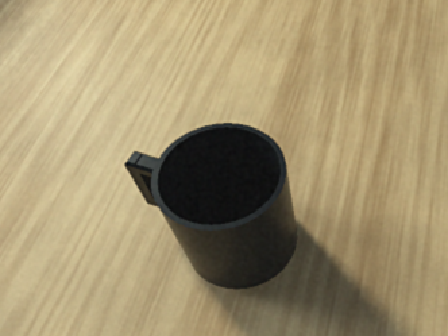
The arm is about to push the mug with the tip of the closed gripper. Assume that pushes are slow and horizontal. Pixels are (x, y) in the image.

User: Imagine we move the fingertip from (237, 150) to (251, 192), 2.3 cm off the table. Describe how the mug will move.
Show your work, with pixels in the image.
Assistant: In the image, it goes mostly down.
The center of mass is at (226, 211). Projected to the push's height, it's at (228, 219).
The push's line passes right of the center of mass.
Pushing down, right of the center of mass, turns it clockwise.
Answer: It slides, and turns clockwise by about 10° (seen from above).
